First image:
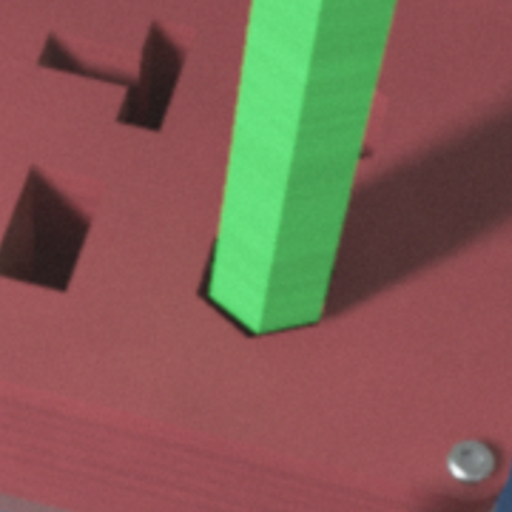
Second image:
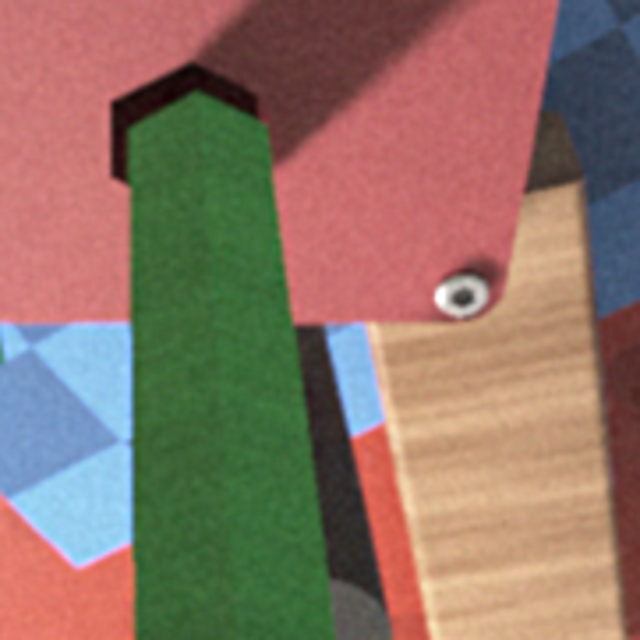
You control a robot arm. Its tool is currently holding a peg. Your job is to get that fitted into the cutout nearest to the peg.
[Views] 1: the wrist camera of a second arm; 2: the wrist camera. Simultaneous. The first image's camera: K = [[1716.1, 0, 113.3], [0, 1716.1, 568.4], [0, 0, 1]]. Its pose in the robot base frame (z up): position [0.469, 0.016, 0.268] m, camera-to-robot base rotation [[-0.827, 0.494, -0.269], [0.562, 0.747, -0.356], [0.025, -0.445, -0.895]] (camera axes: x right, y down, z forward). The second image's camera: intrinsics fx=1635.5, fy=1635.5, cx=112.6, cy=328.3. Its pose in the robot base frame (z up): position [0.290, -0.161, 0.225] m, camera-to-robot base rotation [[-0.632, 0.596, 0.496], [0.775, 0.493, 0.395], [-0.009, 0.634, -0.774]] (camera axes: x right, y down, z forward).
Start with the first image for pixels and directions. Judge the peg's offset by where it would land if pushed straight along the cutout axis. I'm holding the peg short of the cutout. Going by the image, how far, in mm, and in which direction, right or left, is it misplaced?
0.8 mm, right

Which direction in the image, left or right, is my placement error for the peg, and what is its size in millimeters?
Right, 0.8 mm

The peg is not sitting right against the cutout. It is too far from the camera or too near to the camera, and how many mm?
Too near to the camera, by 1.6 mm.

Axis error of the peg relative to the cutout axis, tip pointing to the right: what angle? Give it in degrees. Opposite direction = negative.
0

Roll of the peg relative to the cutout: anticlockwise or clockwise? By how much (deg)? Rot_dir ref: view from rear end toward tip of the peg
2 degrees anticlockwise
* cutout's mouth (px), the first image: (265, 280)
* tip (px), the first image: (271, 282)
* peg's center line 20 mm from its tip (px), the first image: (289, 190)
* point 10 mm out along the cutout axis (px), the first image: (273, 237)
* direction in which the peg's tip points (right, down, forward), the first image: [-0.04, 0.46, 0.89]
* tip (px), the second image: (197, 161)
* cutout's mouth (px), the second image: (188, 140)
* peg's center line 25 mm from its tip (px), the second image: (206, 293)
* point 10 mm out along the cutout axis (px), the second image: (191, 189)
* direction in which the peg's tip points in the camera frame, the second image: [0.00, -0.62, 0.78]
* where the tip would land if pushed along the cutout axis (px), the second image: (197, 151)
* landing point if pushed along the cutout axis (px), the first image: (269, 291)

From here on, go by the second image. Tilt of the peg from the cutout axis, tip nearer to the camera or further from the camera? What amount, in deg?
1 degree further

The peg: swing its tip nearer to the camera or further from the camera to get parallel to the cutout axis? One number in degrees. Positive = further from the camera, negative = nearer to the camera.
-1
